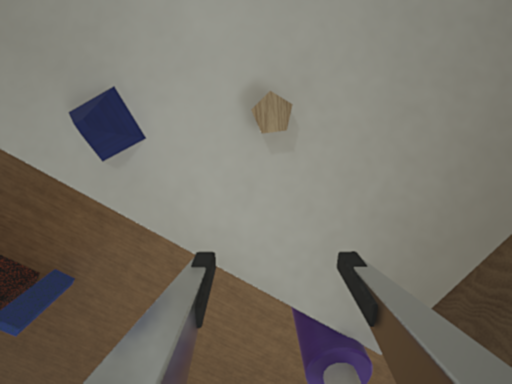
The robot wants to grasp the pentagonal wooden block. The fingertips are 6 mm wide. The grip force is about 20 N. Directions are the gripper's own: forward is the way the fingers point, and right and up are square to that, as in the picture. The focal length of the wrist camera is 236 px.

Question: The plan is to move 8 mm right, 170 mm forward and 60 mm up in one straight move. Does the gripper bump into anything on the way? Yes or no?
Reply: Yes
